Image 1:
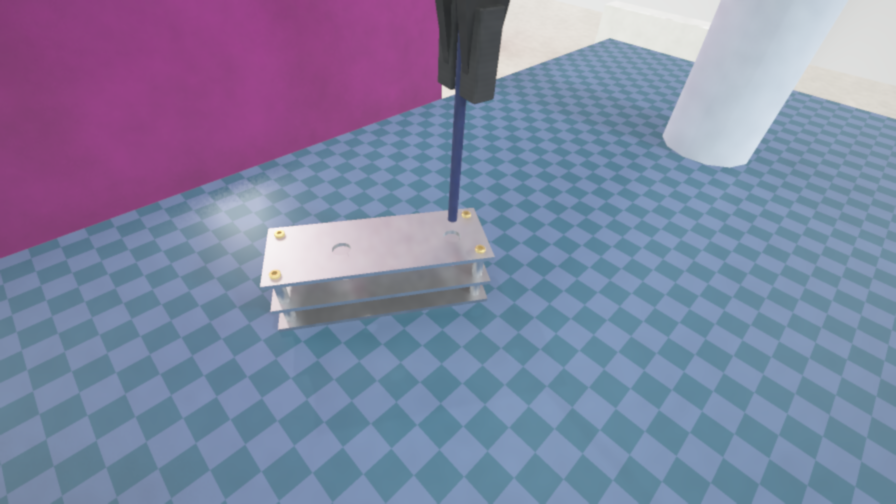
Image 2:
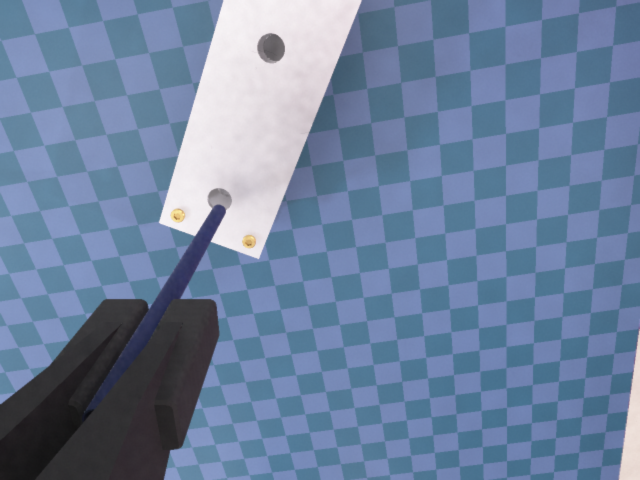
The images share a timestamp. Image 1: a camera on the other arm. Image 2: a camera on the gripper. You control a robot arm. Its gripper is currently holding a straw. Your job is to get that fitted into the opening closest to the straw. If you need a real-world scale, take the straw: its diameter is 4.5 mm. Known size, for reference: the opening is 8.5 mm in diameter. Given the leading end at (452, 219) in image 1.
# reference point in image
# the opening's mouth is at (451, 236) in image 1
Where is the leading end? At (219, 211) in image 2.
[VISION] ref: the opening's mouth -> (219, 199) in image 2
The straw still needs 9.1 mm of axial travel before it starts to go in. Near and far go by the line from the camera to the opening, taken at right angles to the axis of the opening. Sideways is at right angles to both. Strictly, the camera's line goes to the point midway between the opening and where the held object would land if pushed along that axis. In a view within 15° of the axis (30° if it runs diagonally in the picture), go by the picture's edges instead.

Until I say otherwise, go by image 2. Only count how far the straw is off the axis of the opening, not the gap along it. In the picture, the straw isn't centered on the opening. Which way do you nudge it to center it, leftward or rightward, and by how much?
Leftward, 1.7 mm
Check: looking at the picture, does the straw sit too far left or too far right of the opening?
Too far right
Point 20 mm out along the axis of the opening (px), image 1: (454, 202)
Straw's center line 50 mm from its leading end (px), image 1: (459, 118)
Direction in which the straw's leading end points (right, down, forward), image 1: [-0.05, 0.72, 0.69]
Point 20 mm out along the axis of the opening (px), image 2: (206, 220)
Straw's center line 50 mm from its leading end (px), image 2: (175, 286)
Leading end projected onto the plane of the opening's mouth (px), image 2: (224, 202)
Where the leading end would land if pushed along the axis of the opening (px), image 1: (451, 233)
